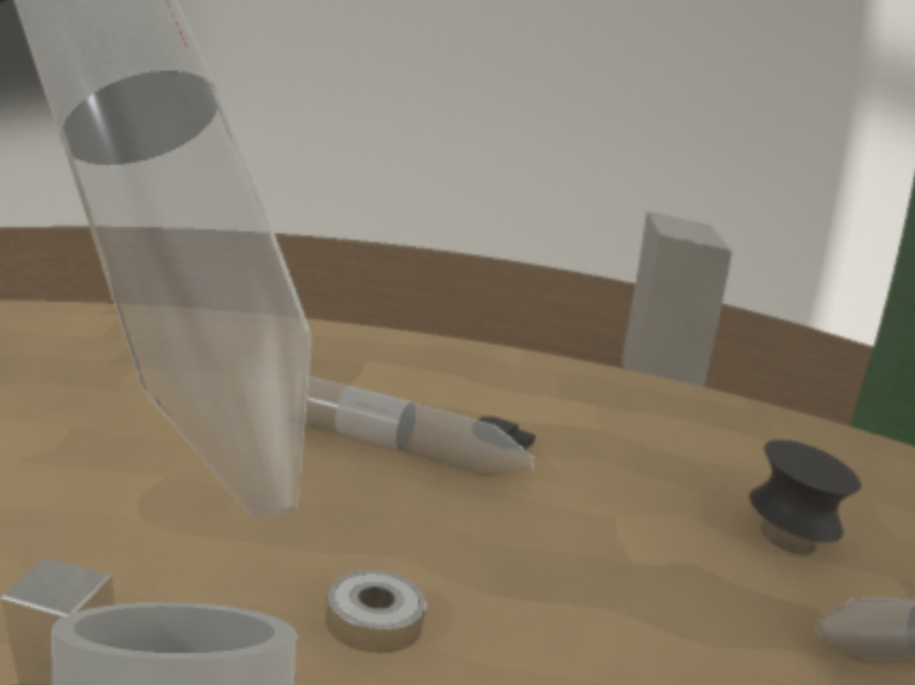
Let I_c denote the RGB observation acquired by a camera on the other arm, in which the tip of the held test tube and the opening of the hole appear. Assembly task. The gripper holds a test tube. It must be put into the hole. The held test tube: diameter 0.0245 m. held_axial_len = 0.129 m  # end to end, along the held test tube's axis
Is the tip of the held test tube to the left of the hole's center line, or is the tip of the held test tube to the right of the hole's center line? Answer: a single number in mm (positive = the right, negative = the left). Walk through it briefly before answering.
Leading end at [275, 513], hole at [174, 627]
Gap along the axis ≈ 14.4 mm
Pushed straight in, it lands at [270, 617]
Its miss has a component of 96.4 px to the right
Scale that way ≈ 7.52 px/mm
Offset = 96.4 / 7.52 = 12.8 mm
Answer: 12.8

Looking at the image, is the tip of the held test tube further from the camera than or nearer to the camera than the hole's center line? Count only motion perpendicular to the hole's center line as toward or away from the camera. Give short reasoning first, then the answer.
Leading end at [275, 513], hole at [174, 627]
Gap along the axis ≈ 14.4 mm
Pushed straight in, it lands at [270, 617]
Its miss has a component of 13.4 px further from the camera
Scale that way ≈ 1.67 px/mm
Offset = 13.4 / 1.67 = 8.0 mm
Answer: Further

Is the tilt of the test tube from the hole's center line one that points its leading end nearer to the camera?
Yes

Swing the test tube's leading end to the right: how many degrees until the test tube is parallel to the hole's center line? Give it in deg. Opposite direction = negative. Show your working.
Leading end at [275, 513]
50 mm back along its center line: [168, 196]
If it were straight, that would be at [286, 150]
The difference has a component of 117.3 px to the left
At about 7.27 px/mm, that's 117.3 / 7.27 = 16.1 mm
Its rear end leans asin(16.1 / 50) = 19° that way, so its leading end points to the right
Answer: -19
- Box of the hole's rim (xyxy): [73, 606, 274, 653]
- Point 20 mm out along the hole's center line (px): [177, 472]
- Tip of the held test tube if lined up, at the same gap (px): [176, 516]
